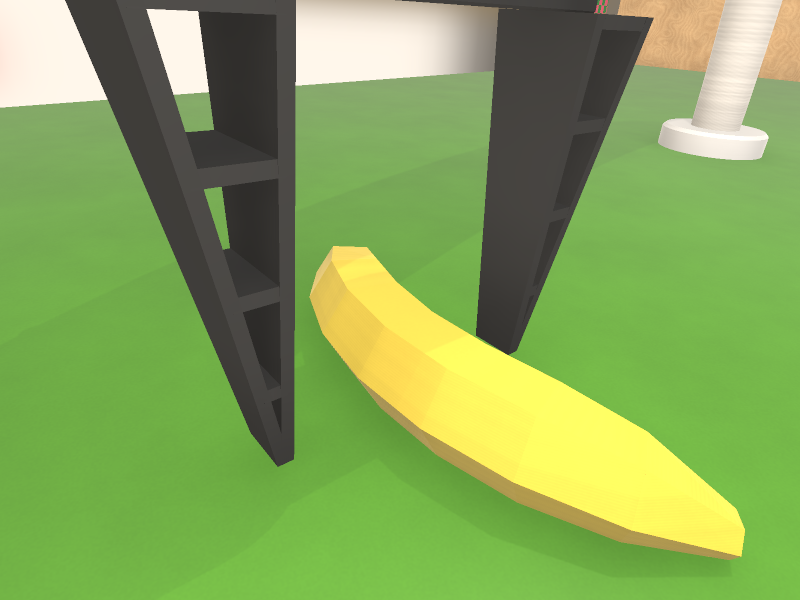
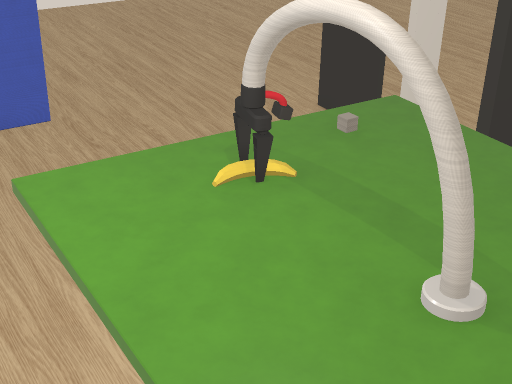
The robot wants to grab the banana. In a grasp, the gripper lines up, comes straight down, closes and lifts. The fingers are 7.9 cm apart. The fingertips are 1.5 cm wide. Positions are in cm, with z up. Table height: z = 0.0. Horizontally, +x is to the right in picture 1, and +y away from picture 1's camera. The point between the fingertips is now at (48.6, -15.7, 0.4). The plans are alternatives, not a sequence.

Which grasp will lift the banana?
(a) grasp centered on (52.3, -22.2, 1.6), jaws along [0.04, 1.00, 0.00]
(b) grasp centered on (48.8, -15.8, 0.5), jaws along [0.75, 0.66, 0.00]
(b)
